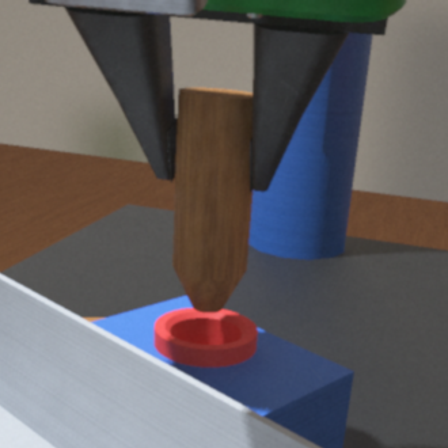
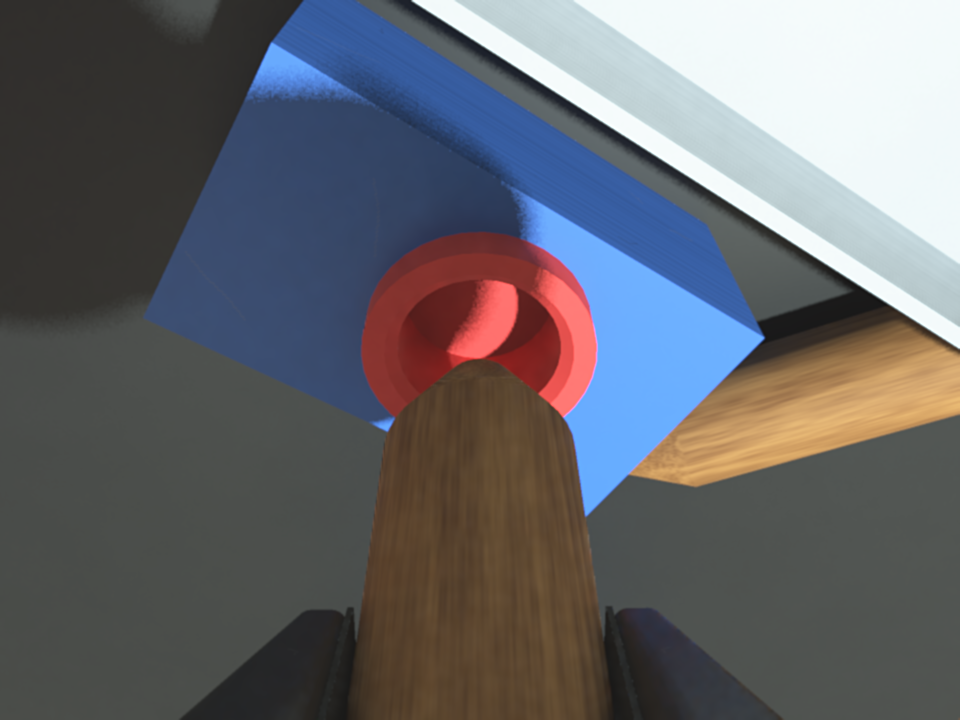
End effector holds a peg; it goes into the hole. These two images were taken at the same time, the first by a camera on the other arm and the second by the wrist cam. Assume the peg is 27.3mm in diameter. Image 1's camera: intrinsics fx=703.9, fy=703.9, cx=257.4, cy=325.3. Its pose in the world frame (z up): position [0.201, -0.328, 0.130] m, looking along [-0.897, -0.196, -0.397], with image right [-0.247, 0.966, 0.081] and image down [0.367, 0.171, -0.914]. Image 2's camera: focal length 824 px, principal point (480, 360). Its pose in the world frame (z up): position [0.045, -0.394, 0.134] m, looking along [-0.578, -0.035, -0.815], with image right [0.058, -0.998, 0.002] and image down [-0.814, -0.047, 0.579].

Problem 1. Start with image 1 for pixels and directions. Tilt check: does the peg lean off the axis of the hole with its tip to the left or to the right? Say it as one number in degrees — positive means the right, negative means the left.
0.0
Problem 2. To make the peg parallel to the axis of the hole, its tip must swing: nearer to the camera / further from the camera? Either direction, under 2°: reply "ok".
ok
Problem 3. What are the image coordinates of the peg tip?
(207, 307)
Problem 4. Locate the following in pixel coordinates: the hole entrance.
(206, 327)
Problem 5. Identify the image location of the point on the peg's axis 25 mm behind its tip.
(211, 243)
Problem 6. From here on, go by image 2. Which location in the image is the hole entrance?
(479, 357)
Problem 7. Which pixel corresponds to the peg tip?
(479, 387)
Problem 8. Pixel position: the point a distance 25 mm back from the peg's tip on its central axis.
(479, 500)
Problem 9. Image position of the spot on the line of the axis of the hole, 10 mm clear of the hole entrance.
(479, 394)
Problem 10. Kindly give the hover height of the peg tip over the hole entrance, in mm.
8.1
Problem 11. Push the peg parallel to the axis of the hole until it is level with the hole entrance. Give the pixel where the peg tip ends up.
(479, 357)
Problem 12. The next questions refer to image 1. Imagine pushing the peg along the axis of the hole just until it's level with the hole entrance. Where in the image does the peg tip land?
(206, 327)
